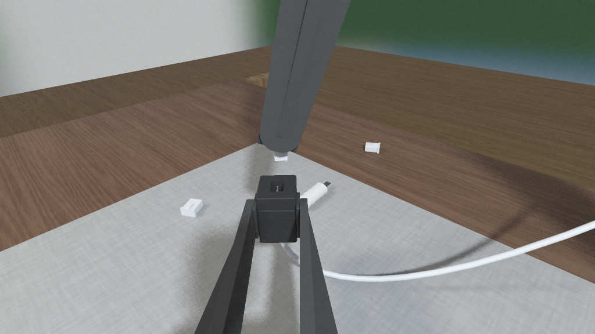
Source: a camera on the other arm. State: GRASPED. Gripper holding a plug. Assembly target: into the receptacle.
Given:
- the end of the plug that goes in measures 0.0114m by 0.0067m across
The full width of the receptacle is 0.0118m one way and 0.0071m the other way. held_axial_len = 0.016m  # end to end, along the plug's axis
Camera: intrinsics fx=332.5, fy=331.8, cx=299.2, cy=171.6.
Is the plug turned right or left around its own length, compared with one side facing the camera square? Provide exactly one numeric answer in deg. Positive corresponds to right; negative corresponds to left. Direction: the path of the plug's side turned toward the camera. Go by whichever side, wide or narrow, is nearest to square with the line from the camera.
-5
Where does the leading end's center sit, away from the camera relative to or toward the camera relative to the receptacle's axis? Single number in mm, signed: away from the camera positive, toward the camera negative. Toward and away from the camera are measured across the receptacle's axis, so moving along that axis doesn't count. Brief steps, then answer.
Leading end at (281, 156), receptacle at (277, 185)
Gap along the axis ≈ 16.9 mm
Pushed straight in, it lands at (283, 184)
Its miss has a component of 1.3 px away from the camera
Scale that way ≈ 0.91 px/mm
Offset = 1.3 / 0.91 = 1.4 mm
Final answer: 1.4
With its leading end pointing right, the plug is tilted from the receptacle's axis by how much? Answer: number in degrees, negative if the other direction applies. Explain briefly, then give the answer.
Leading end at (281, 156)
10 mm back along its center line: (279, 138)
If it were straight, that would be at (280, 138)
The difference has a component of 1.1 px left
At about 1.96 px/mm, that's 1.1 / 1.96 = 0.6 mm
Its back end leans asin(0.6 / 10) = 3° that way, so its leading end points right
Final answer: 3
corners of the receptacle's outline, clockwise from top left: (271, 180), (284, 180), (283, 191), (269, 191)
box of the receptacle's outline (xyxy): [269, 180, 284, 191]
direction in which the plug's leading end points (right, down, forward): [0.08, 0.88, 0.48]
